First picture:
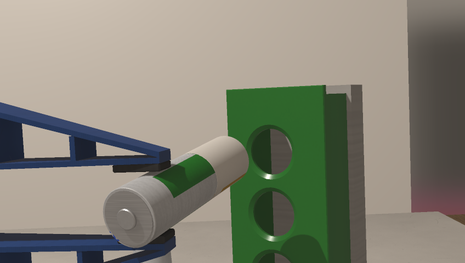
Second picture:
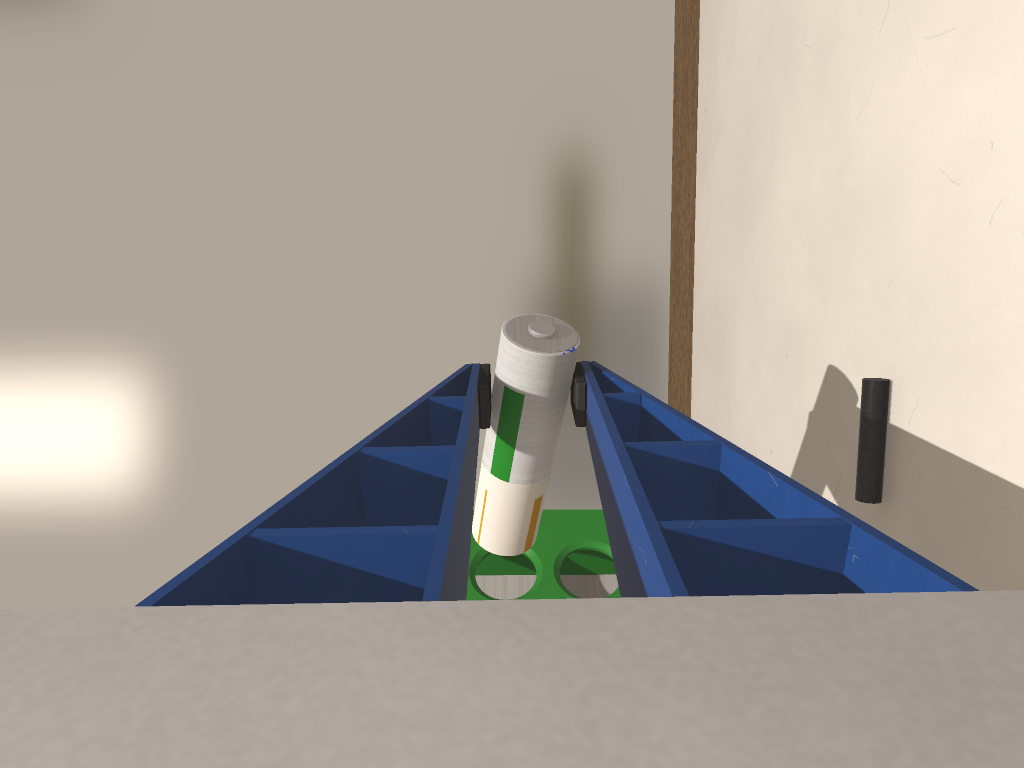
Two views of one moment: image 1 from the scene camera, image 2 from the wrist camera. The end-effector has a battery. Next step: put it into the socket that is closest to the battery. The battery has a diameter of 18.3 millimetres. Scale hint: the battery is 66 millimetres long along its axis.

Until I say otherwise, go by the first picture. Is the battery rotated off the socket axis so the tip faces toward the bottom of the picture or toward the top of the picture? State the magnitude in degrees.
Up, 10 degrees

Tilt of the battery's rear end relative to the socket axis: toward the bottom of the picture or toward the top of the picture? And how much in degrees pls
Down, 10 degrees

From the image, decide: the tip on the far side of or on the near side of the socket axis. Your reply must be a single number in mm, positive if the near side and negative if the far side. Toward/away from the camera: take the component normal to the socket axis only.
-5.1

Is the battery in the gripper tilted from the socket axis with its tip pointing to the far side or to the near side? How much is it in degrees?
Far side, 3 degrees

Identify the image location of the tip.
(227, 158)

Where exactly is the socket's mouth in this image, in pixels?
(269, 152)

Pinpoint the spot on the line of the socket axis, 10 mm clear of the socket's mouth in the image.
(258, 154)

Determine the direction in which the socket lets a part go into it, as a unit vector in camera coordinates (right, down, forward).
[0.52, -0.07, 0.85]

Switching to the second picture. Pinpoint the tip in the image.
(504, 531)

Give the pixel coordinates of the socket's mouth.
(505, 570)

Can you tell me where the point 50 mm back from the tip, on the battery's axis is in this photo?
(531, 386)

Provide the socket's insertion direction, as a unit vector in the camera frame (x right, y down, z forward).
[0.02, 0.77, 0.64]

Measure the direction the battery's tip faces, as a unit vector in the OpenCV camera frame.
[-0.14, 0.81, 0.57]

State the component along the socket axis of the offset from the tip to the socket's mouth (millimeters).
25.2 mm

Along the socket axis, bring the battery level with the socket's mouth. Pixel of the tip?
(506, 584)

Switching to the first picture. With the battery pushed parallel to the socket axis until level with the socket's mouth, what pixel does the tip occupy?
(259, 152)

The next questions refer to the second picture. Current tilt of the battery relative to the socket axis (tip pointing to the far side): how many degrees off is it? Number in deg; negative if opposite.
-5

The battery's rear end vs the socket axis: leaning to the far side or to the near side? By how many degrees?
Far side, 5 degrees
